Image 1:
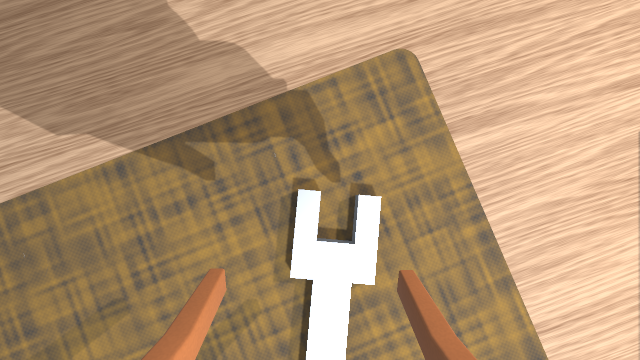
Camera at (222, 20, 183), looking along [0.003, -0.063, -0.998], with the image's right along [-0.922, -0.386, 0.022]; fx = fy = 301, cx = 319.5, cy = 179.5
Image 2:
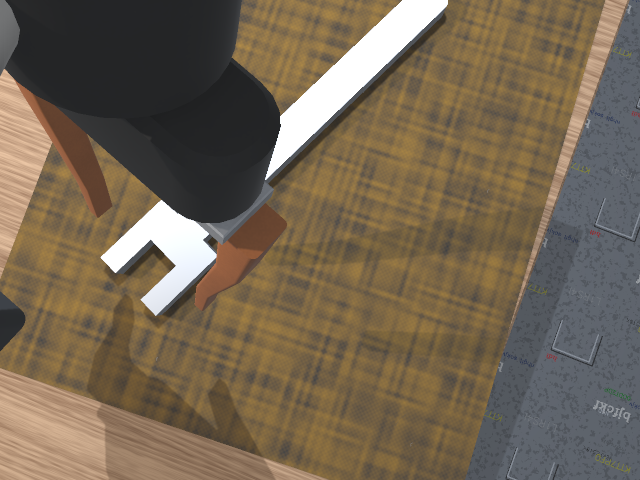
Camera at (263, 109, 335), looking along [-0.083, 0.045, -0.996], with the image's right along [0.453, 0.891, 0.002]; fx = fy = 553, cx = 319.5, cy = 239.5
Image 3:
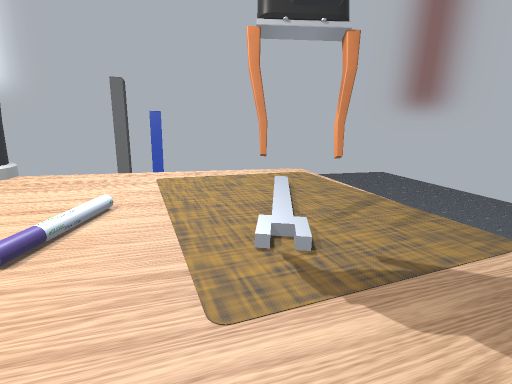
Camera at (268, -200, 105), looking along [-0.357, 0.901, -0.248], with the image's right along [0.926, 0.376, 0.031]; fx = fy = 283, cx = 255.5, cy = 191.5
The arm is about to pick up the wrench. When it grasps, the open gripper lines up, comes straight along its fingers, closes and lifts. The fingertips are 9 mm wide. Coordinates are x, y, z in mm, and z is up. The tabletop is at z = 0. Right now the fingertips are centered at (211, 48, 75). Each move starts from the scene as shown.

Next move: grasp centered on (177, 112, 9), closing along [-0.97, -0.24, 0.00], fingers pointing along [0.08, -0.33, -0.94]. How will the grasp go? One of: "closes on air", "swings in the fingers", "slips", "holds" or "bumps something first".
holds

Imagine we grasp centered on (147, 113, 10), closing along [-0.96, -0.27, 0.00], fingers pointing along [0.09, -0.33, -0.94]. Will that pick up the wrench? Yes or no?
No

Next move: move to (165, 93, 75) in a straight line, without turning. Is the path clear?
Yes

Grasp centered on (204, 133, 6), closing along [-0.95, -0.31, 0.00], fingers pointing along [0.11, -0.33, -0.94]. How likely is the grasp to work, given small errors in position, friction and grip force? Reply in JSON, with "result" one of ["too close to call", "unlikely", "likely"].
{"result": "unlikely"}

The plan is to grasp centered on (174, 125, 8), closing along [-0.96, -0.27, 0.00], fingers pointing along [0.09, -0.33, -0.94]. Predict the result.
It's held firmly, and lifts cleanly.

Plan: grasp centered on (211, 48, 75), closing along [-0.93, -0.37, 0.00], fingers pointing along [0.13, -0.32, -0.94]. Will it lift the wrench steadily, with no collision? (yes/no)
no

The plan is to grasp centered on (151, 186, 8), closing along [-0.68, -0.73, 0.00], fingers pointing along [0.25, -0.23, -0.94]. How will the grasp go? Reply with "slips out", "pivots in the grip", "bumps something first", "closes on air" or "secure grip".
pivots in the grip

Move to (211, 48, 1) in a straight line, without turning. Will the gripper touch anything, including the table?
Yes.

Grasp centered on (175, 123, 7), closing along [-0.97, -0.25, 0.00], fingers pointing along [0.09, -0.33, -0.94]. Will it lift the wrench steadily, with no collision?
Yes.

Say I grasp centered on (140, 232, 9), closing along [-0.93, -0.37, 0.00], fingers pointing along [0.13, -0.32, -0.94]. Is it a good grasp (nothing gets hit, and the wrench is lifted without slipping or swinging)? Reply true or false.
false

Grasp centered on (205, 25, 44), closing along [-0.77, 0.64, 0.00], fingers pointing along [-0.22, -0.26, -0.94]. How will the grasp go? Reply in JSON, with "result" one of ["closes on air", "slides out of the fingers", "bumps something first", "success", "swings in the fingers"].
{"result": "closes on air"}

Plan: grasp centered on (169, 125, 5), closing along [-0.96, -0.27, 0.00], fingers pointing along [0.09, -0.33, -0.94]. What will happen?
It's held firmly, and lifts cleanly.

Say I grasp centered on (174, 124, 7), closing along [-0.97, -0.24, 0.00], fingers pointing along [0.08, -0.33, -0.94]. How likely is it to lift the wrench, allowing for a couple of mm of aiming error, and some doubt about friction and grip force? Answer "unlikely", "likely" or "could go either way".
likely

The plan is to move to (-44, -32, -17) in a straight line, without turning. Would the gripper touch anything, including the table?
Yes.

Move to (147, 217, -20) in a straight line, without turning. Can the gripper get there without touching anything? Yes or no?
No
